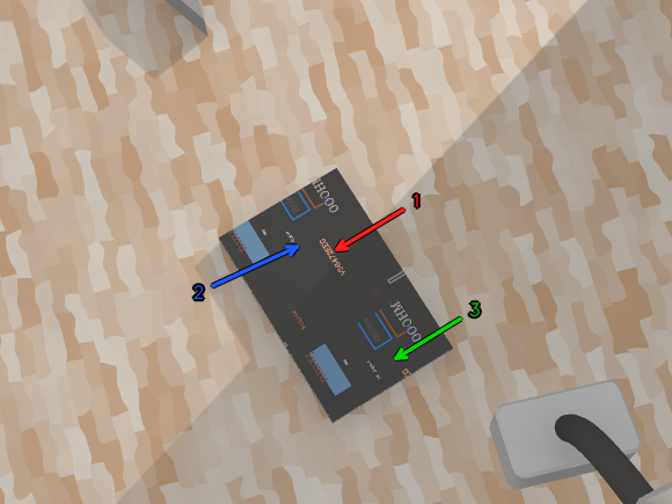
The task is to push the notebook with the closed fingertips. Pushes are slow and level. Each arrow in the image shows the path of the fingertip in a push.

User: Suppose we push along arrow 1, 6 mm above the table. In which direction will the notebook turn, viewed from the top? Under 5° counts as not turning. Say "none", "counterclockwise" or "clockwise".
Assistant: counterclockwise

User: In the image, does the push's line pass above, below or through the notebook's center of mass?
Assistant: Above it

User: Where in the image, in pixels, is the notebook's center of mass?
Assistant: [334, 294]

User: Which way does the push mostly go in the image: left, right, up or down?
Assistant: left
